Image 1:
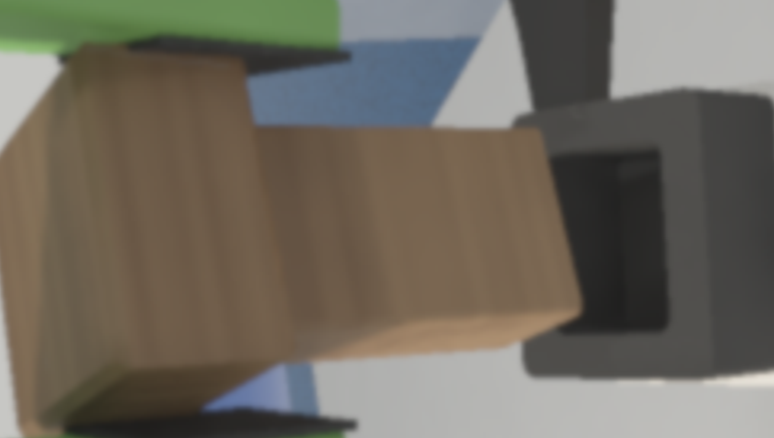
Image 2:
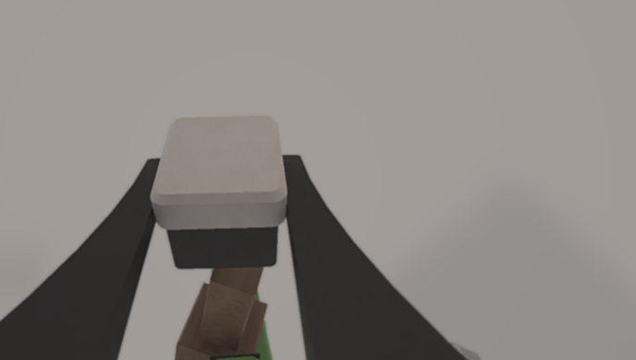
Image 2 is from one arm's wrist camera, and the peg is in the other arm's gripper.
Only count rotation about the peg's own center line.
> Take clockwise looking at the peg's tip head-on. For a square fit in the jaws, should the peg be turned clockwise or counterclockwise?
Counterclockwise
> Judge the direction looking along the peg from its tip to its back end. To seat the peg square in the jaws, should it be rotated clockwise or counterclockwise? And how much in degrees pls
18 degrees counterclockwise
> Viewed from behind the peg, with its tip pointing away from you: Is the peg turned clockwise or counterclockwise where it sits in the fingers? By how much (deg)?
18 degrees counterclockwise
